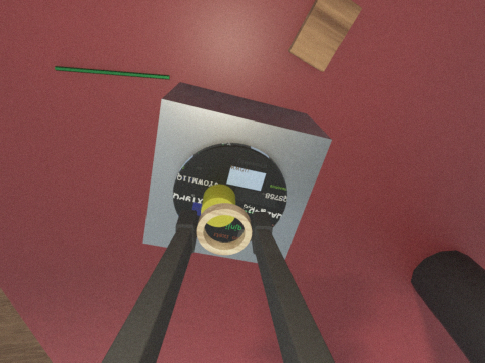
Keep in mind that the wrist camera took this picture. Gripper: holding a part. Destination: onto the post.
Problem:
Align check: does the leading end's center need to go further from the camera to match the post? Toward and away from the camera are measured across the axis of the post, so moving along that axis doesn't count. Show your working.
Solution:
Leading end at (224,226), post at (218,212)
Gap along the axis ≈ 15.4 mm
Pushed straight on, it lands at (225,211)
Its miss has a component of 2.0 px nearer to the camera
Scale that way ≈ 1.44 px/mm
Offset = 2.0 / 1.44 = 1.4 mm
Final answer: yes
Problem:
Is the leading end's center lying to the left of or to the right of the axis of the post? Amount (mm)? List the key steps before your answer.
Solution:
Leading end at (224,226), post at (218,212)
Gap along the axis ≈ 15.4 mm
Pushed straight on, it lands at (225,211)
Its miss has a component of 6.8 px to the right
Scale that way ≈ 1.7 px/mm
Offset = 6.8 / 1.7 = 4.0 mm
Final answer: 4.0 mm right
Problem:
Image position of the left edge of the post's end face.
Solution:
(200,212)
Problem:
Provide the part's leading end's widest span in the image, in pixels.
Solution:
53
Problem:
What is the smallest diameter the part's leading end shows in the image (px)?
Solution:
45
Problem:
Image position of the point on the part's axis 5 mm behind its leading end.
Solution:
(224,231)
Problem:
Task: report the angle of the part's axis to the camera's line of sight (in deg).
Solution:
34
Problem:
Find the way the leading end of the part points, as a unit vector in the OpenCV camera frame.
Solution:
[-0.02, -0.43, 0.90]
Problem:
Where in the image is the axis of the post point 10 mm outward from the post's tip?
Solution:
(217,222)
